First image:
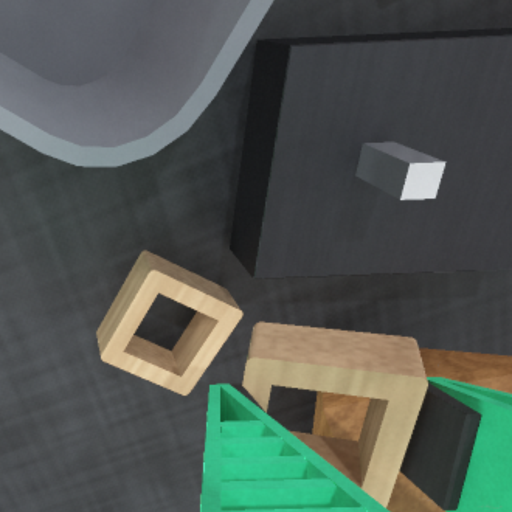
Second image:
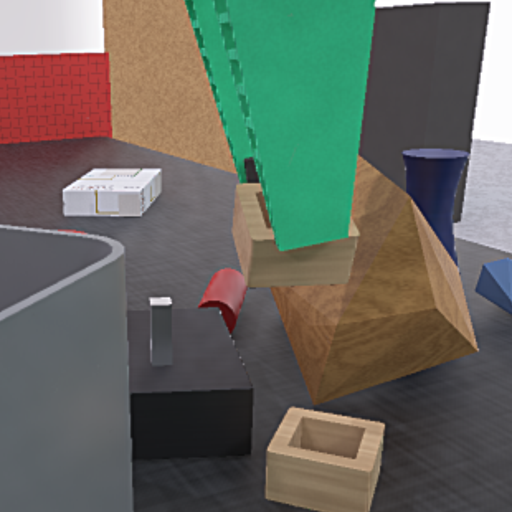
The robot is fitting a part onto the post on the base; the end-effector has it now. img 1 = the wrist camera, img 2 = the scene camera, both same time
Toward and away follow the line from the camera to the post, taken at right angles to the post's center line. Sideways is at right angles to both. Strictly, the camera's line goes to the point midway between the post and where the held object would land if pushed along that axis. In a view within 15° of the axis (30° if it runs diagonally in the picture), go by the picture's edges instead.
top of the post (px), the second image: [160, 301]
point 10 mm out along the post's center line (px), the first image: [451, 194]

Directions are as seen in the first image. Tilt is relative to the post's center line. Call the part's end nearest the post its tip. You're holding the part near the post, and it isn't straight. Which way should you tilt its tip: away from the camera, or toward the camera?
toward
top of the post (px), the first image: [422, 181]
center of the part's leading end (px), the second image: [287, 256]
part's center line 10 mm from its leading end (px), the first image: [317, 420]
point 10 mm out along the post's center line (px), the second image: [160, 271]
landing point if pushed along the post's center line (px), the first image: [286, 351]
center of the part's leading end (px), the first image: [318, 394]
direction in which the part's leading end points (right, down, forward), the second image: [0.02, 0.75, 0.67]

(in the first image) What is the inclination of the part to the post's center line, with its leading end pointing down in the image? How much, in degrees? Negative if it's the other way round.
-12
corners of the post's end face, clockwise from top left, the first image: [410, 163], [445, 162], [435, 198], [400, 199]
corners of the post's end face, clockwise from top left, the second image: [149, 298], [170, 297], [171, 304], [150, 305]

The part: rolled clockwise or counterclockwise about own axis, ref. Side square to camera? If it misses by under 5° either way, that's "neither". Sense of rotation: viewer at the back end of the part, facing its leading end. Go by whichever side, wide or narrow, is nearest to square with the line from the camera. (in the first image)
clockwise
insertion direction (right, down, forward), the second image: [0.03, 0.93, 0.37]
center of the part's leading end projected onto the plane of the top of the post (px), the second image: [284, 318]

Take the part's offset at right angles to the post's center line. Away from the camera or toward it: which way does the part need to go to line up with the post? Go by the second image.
away

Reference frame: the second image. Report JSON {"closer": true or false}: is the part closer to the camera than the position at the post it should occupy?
{"closer": true}
